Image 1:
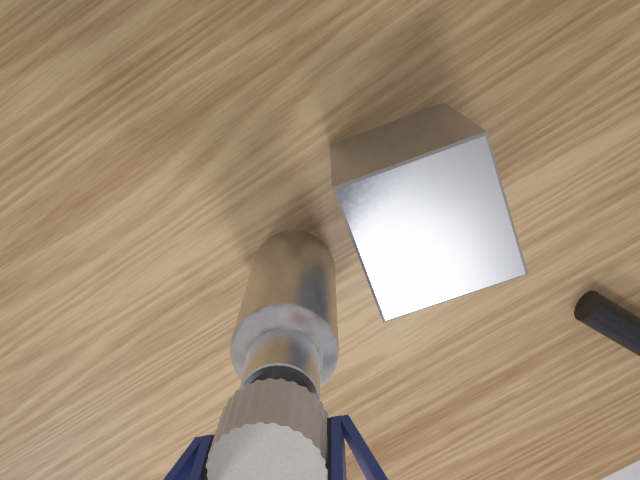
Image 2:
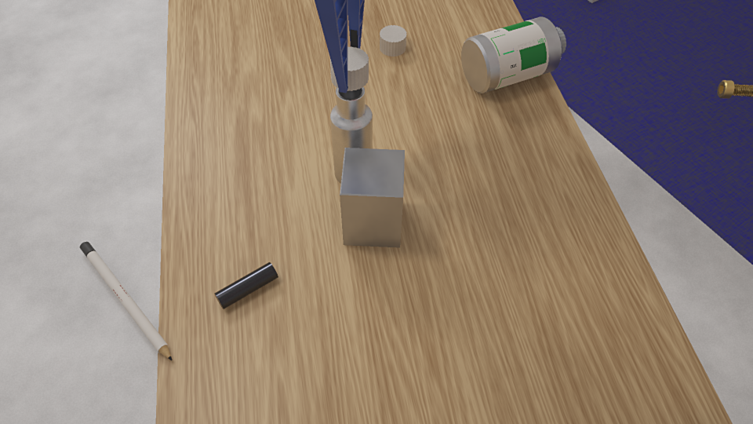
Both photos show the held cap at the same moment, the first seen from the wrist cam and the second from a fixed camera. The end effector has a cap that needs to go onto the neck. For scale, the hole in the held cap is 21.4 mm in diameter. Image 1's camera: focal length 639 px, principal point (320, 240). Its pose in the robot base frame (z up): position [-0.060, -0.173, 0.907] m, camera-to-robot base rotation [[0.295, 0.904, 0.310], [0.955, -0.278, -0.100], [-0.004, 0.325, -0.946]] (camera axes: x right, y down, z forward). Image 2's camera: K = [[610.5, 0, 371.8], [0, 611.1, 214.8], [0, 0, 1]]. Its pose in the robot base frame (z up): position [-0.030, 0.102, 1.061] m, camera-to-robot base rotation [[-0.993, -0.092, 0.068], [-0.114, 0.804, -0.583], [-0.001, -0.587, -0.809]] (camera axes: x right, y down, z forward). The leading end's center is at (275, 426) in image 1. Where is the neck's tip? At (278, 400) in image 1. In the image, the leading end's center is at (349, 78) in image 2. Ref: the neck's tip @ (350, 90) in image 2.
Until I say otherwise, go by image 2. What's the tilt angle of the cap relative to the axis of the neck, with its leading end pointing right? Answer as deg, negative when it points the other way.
-1

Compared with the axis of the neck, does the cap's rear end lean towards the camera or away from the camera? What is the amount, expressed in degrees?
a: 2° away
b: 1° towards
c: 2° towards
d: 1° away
a

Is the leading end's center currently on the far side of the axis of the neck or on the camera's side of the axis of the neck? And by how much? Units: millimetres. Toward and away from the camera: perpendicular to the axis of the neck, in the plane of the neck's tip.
0.1 mm to the far side

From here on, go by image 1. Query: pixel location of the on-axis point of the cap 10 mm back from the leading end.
(270, 454)

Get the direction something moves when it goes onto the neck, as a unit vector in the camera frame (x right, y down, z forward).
[0.00, -0.33, 0.95]

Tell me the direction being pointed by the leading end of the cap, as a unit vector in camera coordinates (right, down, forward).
[0.04, -0.33, 0.94]

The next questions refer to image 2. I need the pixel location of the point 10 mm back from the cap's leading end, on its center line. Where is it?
(349, 66)

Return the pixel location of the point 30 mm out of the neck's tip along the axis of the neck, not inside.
(348, 55)

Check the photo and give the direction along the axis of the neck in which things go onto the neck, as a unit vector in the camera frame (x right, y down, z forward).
[0.00, 0.59, 0.81]

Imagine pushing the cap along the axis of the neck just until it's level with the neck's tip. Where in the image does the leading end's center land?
(350, 90)

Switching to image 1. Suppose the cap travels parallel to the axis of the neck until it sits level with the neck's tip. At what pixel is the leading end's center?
(278, 400)
